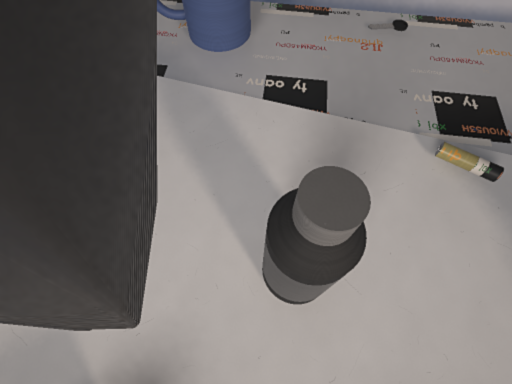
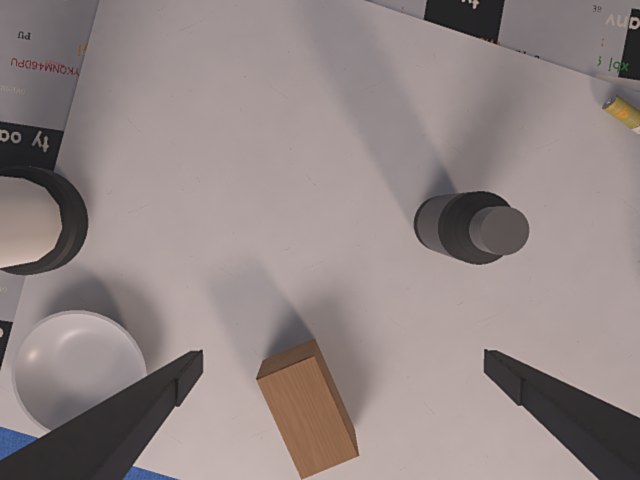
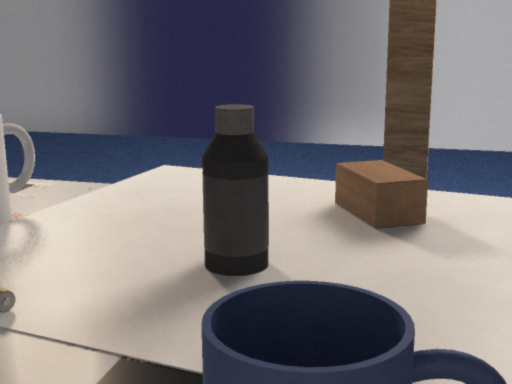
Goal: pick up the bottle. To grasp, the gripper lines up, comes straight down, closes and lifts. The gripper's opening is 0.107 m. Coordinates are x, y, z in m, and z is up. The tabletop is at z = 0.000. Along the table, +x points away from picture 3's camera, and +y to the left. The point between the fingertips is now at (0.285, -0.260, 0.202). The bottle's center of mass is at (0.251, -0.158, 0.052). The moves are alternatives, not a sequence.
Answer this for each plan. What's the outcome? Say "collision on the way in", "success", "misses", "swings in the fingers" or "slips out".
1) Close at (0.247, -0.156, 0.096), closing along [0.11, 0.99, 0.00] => success
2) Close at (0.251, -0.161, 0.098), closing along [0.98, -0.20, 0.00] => success
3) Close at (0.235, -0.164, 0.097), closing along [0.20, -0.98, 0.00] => slips out
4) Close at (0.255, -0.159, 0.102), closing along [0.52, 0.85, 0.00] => success
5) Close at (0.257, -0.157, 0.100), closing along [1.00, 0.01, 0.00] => success
